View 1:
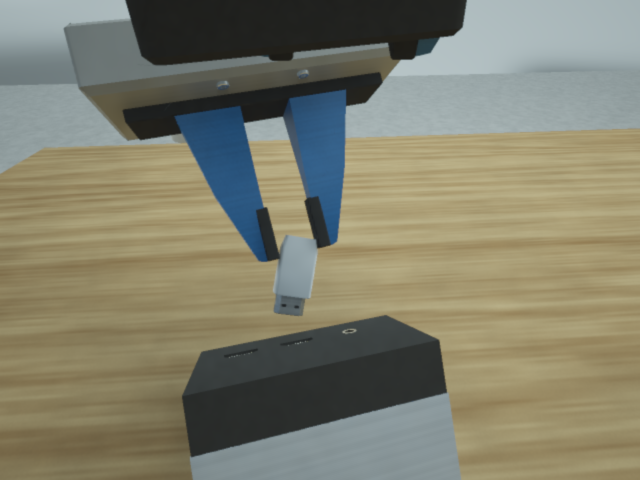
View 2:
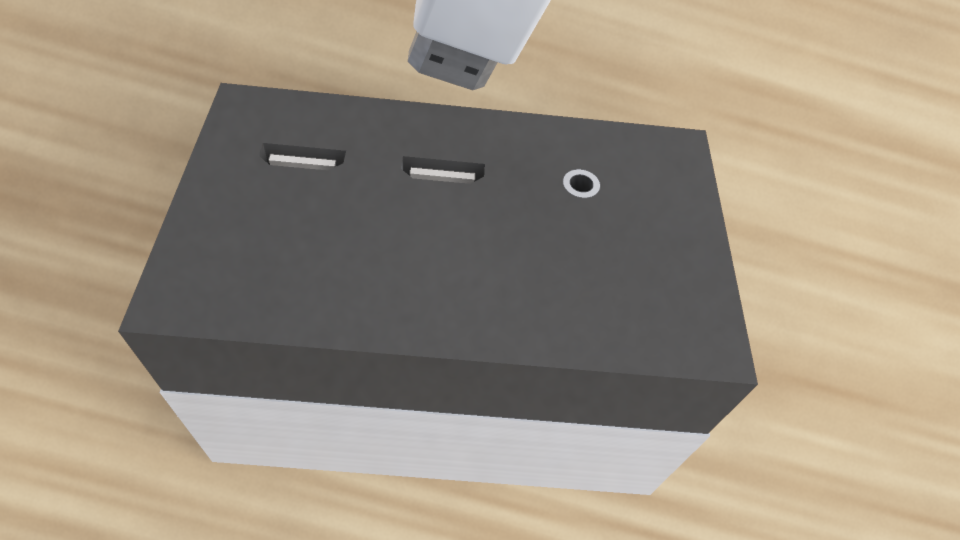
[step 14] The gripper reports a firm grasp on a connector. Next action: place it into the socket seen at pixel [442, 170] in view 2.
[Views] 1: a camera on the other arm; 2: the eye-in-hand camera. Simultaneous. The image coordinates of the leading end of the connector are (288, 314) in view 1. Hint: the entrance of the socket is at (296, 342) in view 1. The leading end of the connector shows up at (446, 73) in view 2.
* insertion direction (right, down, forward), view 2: [-0.08, 0.56, 0.82]
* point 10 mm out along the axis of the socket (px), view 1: (293, 319)
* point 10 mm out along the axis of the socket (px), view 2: (445, 127)

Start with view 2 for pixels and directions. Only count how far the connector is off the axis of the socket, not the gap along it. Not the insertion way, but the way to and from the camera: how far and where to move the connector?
12.9 mm closer to the camera

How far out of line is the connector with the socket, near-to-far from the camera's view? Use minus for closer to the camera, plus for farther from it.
+12.9 mm
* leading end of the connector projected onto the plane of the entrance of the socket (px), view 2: (443, 118)
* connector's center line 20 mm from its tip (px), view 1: (295, 272)
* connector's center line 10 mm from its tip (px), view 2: (467, 29)

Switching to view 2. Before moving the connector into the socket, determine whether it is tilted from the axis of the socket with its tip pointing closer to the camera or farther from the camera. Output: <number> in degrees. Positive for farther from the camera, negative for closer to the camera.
4
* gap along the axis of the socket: 10.4 mm
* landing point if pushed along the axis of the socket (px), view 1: (291, 335)

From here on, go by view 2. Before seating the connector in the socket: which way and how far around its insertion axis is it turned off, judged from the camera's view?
counterclockwise 2°

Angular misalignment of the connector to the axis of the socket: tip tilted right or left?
left

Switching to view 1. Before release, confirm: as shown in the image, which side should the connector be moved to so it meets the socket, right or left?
Right

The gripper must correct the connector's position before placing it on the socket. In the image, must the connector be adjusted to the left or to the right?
To the right
